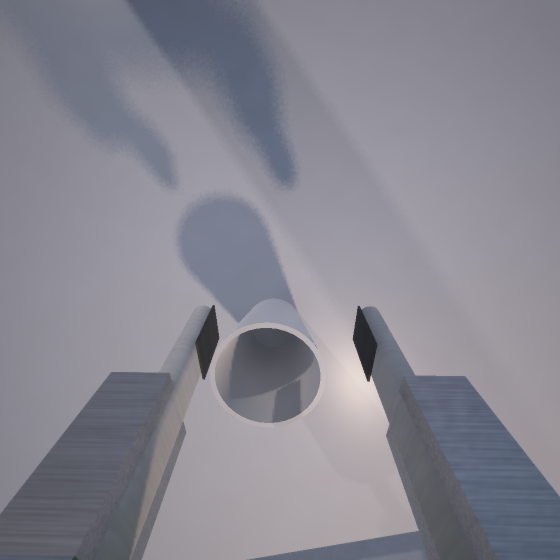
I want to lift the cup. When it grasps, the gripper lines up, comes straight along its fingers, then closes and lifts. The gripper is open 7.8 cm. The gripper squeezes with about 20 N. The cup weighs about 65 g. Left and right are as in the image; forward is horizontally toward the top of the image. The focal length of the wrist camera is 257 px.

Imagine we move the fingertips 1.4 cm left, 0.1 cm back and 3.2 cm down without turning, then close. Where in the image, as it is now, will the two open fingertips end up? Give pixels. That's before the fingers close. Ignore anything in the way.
(208, 306) and (321, 307)

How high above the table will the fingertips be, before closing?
7.4 cm

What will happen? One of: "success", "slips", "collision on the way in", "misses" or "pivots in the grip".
slips
